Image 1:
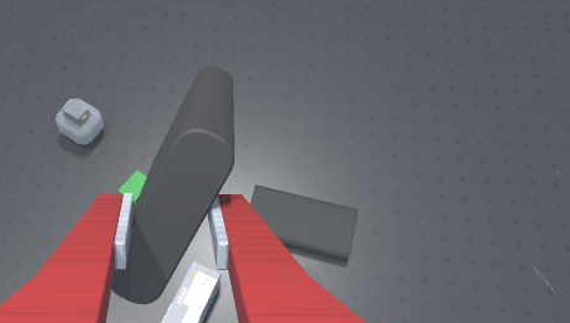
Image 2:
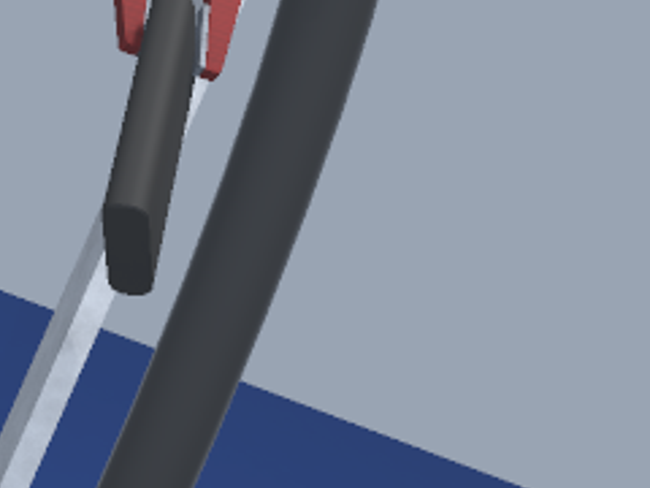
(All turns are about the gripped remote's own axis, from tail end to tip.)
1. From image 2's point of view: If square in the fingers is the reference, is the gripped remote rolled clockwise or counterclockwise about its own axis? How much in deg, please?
26° counterclockwise
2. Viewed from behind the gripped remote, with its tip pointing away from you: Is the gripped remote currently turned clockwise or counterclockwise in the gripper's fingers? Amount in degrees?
26° clockwise
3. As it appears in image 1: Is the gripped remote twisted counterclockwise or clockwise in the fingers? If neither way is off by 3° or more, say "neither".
clockwise
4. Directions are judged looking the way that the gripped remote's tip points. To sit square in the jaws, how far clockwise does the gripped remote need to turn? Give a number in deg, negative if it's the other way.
-26
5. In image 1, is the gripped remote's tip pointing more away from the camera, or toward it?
away
